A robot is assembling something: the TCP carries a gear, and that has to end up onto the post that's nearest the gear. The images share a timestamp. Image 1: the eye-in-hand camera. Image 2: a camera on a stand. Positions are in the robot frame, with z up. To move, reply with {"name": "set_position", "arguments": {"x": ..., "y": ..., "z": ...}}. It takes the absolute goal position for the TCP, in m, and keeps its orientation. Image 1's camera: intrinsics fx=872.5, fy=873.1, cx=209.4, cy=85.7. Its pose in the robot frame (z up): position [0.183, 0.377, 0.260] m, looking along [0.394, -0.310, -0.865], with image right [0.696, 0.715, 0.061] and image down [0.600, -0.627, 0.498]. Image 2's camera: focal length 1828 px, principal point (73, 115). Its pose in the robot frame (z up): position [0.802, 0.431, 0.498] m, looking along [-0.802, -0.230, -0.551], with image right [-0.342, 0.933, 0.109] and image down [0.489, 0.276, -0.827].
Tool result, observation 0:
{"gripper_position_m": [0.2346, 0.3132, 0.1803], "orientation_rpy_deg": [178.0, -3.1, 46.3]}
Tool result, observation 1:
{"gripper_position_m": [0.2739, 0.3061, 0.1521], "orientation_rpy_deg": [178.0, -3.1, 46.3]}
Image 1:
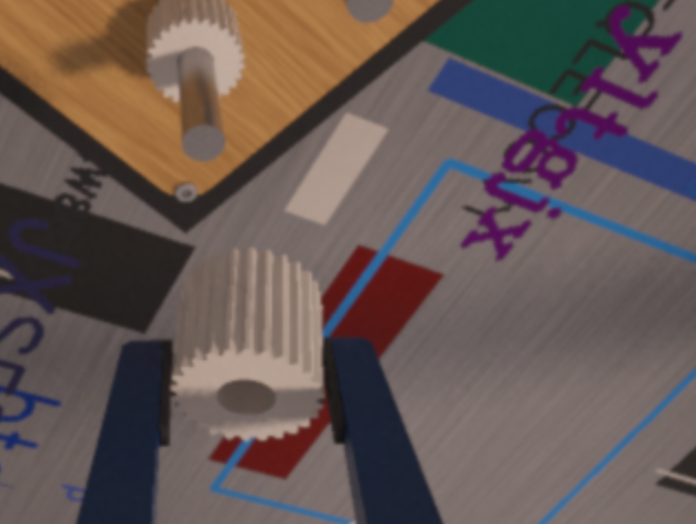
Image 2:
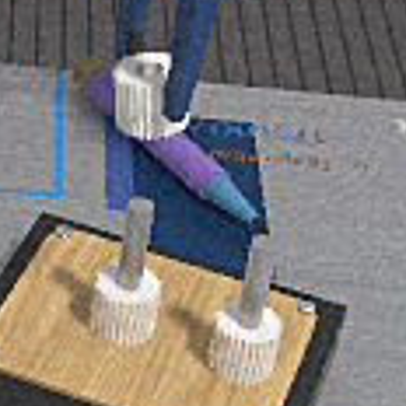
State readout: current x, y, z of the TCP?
[0.2739, 0.3061, 0.1521]
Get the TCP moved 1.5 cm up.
{"name": "set_position", "arguments": {"x": 0.2739, "y": 0.3061, "z": 0.1671}}
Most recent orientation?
[178.0, -3.1, 46.3]
